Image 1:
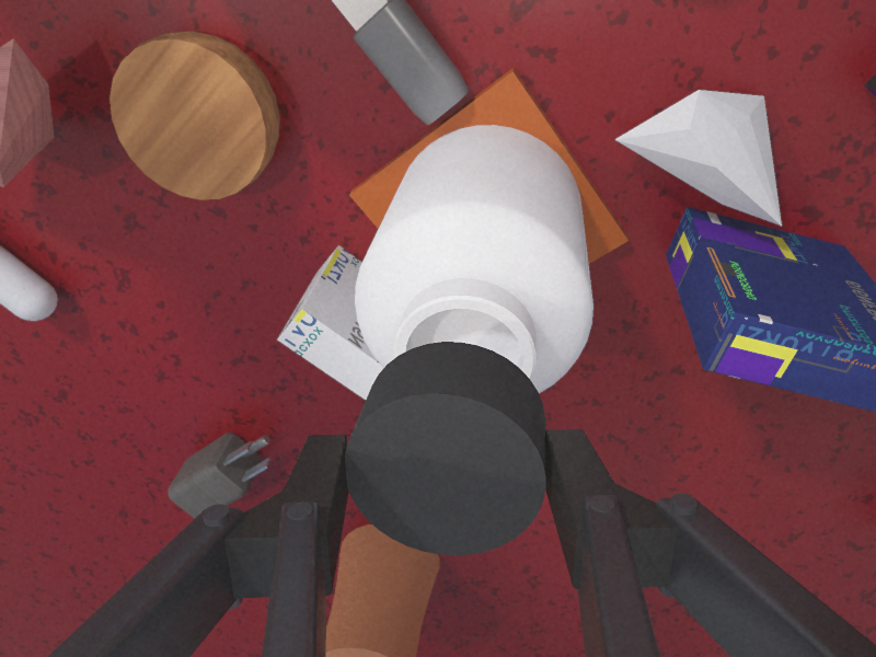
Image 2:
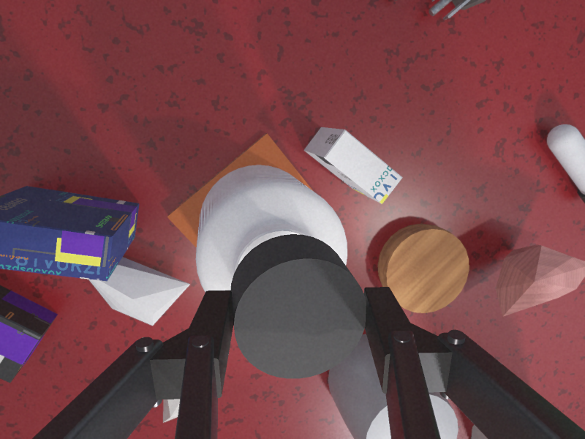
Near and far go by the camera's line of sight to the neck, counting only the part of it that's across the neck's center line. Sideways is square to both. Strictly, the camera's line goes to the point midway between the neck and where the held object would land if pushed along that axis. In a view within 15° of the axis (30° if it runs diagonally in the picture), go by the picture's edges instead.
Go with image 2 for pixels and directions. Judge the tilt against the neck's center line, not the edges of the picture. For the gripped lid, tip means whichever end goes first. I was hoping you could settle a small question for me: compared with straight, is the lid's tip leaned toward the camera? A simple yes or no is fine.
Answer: Yes

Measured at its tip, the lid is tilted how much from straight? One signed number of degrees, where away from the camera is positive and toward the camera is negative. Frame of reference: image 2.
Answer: -5.2°

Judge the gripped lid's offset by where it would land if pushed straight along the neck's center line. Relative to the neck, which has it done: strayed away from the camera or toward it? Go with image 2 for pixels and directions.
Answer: toward

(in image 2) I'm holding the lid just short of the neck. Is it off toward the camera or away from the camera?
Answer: It's off toward the camera.

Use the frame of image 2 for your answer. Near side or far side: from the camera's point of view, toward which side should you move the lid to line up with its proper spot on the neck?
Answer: Far side
